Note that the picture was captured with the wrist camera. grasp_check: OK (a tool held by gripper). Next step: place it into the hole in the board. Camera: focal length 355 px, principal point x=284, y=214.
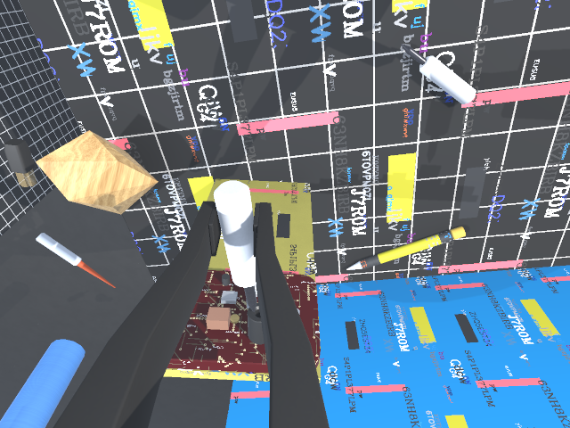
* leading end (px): x=253, y=311
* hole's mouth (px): x=260, y=311
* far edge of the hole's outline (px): x=260, y=307
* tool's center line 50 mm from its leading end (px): x=238, y=229
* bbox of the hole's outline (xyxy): [254, 307, 265, 316]
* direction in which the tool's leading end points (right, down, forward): [0.06, 0.79, 0.60]
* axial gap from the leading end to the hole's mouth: 1.3 mm
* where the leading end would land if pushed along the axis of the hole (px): x=253, y=313
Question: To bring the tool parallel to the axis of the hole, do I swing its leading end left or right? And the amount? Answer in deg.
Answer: left, 5.9°
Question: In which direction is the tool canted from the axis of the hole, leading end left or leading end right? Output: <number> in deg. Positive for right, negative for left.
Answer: 5.9
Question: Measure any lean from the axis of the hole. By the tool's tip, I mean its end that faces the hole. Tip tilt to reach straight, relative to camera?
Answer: 2.3° toward the camera.
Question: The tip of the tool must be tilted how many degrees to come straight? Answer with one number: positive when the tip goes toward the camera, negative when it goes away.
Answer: +2.3°
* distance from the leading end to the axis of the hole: 3.1 mm
